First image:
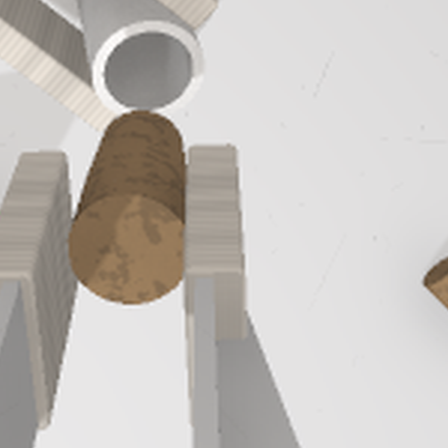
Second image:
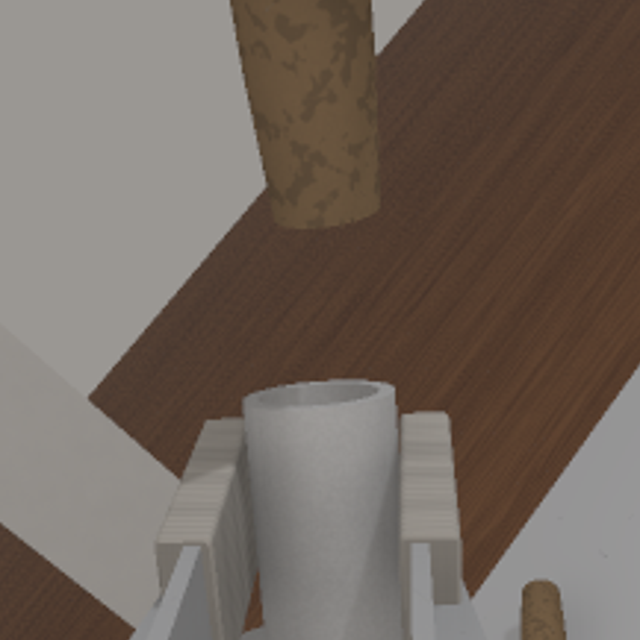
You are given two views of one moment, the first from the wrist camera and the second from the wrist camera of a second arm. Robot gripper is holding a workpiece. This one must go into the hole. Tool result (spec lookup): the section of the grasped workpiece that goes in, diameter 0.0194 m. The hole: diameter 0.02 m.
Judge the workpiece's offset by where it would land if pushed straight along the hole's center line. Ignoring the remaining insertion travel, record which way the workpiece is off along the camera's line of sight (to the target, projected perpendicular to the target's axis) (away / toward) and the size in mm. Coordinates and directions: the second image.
Toward, 4.0 mm
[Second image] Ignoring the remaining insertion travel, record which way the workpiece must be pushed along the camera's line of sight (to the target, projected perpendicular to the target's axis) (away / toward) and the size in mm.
Away, 4.0 mm
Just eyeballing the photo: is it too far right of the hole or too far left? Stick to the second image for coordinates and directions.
It's too far right.
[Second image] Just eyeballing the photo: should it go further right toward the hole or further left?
It should go further left.
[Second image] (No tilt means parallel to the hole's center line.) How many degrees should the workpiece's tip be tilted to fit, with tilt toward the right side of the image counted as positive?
-3°
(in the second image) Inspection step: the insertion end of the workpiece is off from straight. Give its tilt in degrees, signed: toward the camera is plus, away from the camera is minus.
-15°
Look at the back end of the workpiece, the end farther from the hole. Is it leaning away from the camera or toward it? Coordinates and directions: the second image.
Toward it
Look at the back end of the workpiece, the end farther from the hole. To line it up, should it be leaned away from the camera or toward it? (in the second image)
Away
